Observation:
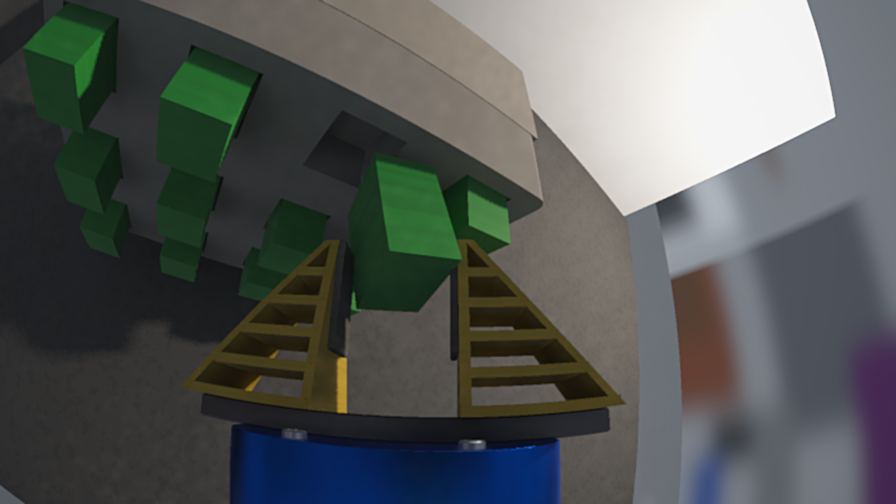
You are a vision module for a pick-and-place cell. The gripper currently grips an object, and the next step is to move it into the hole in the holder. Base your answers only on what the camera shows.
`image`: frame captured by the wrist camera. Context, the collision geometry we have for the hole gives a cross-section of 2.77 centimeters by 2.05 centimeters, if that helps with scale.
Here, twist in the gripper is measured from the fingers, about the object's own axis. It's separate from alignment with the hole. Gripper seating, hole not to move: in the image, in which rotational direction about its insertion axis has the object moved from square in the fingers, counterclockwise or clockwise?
Clockwise
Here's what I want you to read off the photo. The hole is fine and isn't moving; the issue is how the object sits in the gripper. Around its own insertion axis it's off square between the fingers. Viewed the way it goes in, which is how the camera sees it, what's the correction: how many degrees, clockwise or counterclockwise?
28 degrees counterclockwise
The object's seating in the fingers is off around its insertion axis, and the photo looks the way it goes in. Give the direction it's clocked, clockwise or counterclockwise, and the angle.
clockwise, 28°
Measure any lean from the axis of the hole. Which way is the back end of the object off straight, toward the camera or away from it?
Toward the camera, by 13°.
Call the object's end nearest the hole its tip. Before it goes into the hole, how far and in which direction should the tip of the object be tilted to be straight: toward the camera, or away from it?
13° toward the camera
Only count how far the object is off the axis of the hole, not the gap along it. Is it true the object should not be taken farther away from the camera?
Yes
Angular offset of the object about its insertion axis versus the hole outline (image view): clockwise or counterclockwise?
counterclockwise
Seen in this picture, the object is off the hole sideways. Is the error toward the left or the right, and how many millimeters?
Toward the right, 13 mm
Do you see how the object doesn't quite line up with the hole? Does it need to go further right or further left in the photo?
It needs to go further left.
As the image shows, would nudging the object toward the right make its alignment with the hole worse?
Yes
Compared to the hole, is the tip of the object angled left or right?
Left.
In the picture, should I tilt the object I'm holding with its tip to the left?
No
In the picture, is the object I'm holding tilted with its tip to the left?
Yes
